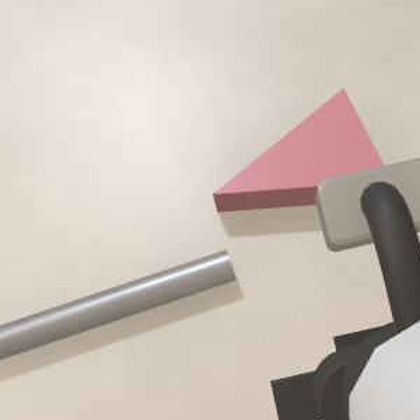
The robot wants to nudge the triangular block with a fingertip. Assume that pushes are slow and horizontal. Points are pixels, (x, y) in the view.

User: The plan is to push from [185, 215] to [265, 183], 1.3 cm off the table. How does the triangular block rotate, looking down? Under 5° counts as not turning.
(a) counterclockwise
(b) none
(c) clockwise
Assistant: b
